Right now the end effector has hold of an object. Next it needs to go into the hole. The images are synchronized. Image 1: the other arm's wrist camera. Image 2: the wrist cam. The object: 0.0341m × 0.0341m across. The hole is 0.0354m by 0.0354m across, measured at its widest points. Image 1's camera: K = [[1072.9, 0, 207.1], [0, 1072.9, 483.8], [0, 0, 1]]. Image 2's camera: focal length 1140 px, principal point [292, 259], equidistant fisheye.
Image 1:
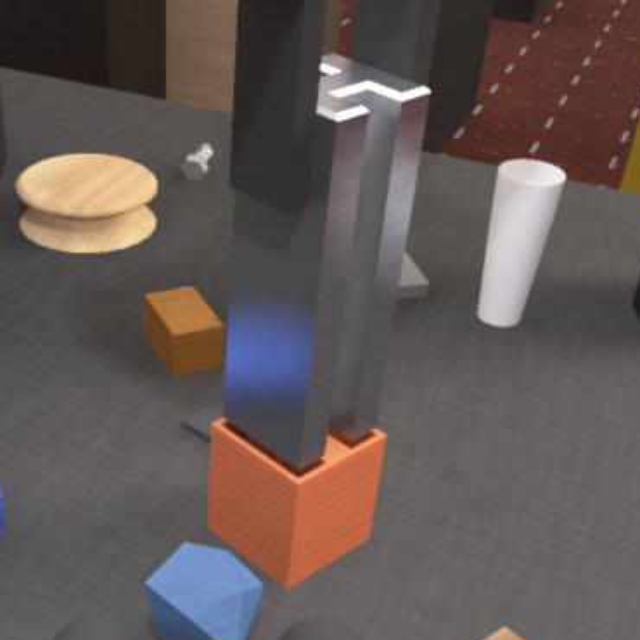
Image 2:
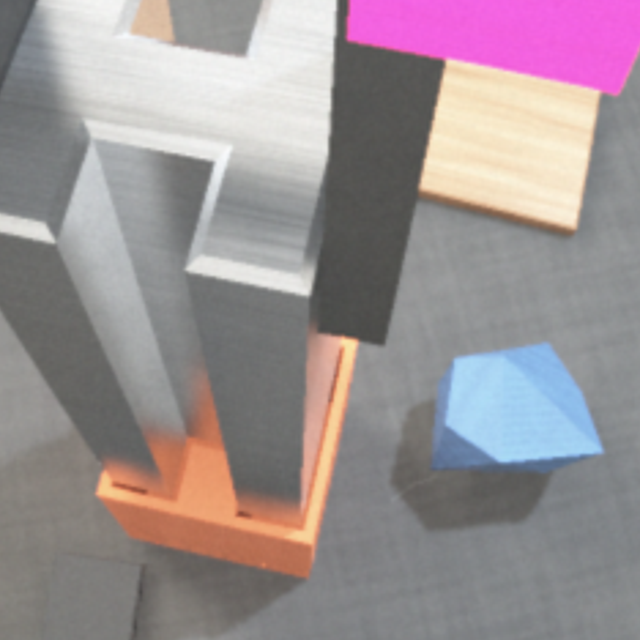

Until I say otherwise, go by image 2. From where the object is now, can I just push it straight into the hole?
Yes. It's lined up and straight, so slide it straight in.
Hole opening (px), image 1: [298, 429]
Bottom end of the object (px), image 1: [299, 425]
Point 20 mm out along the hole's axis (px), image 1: [304, 376]
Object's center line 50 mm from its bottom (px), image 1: [314, 284]
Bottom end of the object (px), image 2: [228, 414]
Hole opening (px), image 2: [229, 416]
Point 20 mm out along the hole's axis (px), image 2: [223, 382]
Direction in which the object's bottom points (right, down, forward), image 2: [0.00, 0.41, 0.91]
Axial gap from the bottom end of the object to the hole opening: 1.5 mm
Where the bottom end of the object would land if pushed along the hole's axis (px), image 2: [228, 416]
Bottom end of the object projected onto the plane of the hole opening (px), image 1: [298, 429]
